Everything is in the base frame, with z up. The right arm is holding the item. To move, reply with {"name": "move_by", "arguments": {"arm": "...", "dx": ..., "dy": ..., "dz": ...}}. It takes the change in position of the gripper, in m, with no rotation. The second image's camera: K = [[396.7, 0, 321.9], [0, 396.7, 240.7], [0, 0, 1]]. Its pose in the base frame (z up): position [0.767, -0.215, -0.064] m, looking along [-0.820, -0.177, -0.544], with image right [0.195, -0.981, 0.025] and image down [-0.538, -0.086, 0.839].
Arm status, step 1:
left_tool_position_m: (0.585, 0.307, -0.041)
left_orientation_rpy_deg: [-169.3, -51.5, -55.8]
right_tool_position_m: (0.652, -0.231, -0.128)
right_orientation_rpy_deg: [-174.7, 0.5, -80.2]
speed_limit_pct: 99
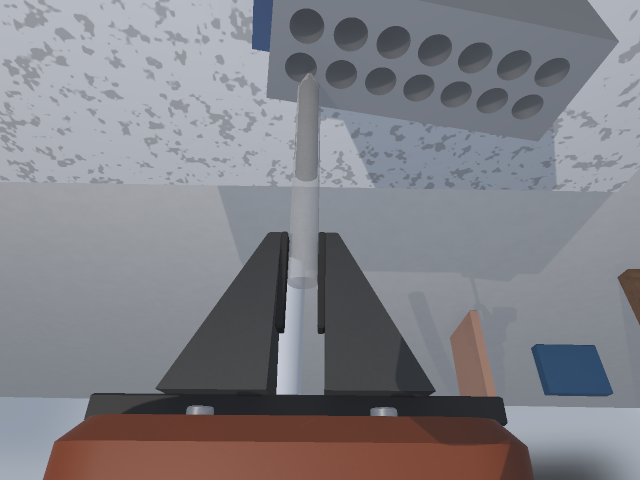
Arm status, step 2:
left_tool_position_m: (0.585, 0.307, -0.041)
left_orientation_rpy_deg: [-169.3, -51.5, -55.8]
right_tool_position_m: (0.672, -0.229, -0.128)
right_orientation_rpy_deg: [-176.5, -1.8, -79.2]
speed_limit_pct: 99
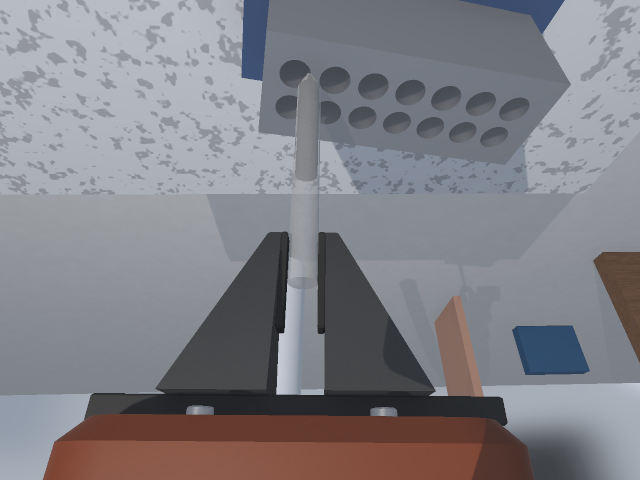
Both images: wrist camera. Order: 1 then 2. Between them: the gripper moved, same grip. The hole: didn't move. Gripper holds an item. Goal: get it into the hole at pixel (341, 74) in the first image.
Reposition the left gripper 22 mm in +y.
{"name": "move_by", "arguments": {"arm": "left", "dx": 0.000, "dy": 0.022, "dz": 0.000}}
